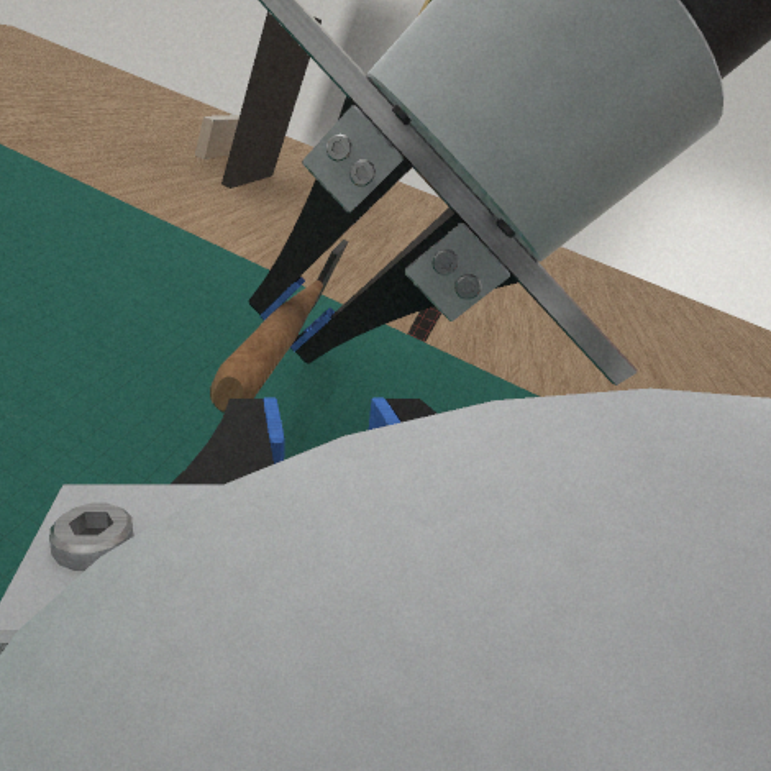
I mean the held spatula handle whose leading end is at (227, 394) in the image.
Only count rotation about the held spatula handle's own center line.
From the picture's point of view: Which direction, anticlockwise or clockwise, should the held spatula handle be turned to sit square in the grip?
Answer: Clockwise

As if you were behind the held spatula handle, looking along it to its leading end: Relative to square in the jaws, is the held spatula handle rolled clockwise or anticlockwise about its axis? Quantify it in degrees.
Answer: Clockwise, 20 deg

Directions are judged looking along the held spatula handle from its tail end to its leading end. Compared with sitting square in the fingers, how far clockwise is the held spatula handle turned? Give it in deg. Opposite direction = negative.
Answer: 20

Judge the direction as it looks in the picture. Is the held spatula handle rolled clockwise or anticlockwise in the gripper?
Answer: Anticlockwise
